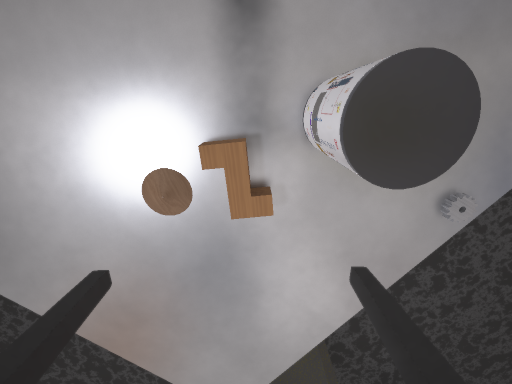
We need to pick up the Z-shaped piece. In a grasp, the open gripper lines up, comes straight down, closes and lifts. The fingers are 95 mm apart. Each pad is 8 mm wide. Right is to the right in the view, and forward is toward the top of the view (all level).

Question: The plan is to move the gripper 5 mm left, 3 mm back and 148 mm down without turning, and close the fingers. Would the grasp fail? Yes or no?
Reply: No
